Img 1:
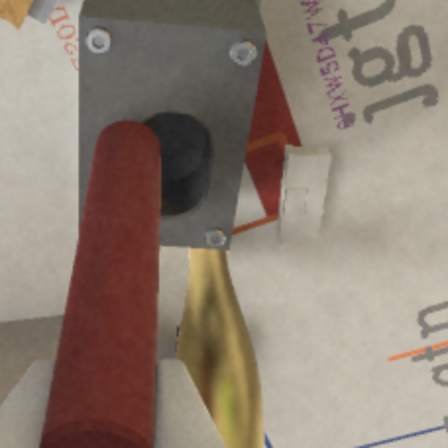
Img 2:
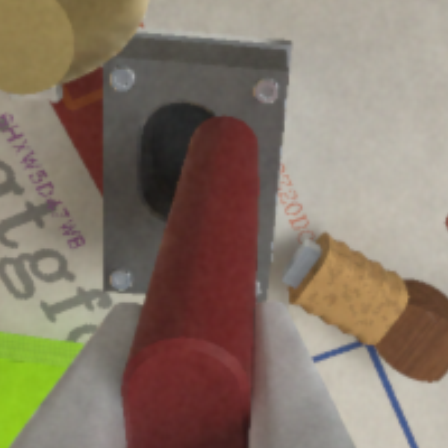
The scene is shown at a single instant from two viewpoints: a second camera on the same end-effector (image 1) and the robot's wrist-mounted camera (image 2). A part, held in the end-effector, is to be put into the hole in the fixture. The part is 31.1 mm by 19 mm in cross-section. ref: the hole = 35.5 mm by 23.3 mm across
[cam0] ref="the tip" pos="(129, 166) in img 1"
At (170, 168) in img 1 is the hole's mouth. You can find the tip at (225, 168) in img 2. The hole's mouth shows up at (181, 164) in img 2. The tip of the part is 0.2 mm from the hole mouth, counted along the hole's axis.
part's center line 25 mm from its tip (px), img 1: (124, 211)
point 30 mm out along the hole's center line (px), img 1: (170, 224)
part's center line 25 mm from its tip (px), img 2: (220, 202)
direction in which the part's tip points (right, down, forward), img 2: [-0.01, -0.41, 0.91]
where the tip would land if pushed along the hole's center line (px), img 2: (225, 167)
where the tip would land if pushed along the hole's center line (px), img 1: (129, 166)

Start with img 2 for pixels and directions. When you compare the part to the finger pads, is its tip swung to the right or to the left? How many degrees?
0°

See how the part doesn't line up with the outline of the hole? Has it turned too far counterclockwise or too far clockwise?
counterclockwise

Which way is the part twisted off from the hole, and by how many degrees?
Counterclockwise, 5°
